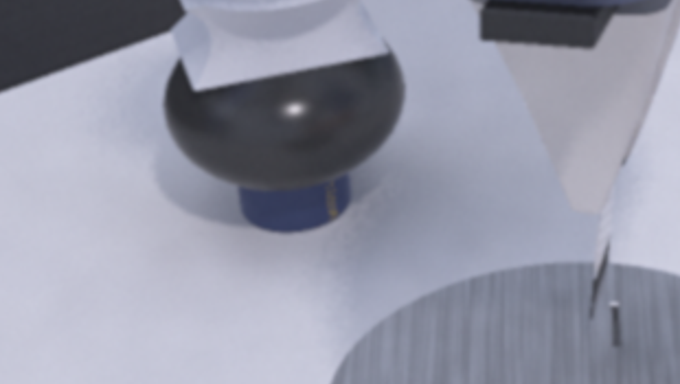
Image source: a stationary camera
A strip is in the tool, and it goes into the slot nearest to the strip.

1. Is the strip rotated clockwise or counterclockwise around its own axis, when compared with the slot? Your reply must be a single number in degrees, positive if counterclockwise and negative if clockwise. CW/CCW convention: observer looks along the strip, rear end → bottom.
-13
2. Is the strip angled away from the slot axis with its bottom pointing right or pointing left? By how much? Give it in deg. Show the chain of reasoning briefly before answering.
Bottom at (598, 297)
20 mm back along its center line: (605, 215)
If it were straight, that would be at (593, 210)
The difference has a component of 12.0 px right
At about 5.18 px/mm, that's 12.0 / 5.18 = 2.3 mm
Its rear end leans asin(2.3 / 20) = 7° that way, so its bottom points left
Answer: Left, 7°
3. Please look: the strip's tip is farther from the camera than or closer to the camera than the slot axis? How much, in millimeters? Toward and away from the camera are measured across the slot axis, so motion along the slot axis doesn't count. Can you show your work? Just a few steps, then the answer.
Bottom at (598, 297), slot at (615, 324)
Gap along the axis ≈ 7.2 mm
Pushed straight in, it lands at (600, 328)
Its miss has a component of 3.1 px closer to the camera
Scale that way ≈ 2.84 px/mm
Offset = 3.1 / 2.84 = 1.1 mm
Answer: Closer, 1.1 mm
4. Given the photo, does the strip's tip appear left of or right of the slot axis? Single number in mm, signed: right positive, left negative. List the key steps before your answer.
Bottom at (598, 297), slot at (615, 324)
Gap along the axis ≈ 7.2 mm
Pushed straight in, it lands at (600, 328)
Its miss has a component of 15.7 px left
Scale that way ≈ 5.07 px/mm
Offset = 15.7 / 5.07 = 3.1 mm
Answer: -3.1
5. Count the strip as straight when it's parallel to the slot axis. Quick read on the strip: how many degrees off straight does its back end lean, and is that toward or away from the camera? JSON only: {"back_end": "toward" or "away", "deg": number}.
{"back_end": "toward", "deg": 5}
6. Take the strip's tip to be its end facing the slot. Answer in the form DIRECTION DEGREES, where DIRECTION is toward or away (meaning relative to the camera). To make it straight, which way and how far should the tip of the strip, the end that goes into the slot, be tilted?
toward 5
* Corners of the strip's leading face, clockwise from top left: (604, 276), (606, 276), (592, 319), (589, 319)
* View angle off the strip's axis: 52°
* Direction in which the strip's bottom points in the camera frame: [-0.11, 0.87, 0.47]
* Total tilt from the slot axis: 8°
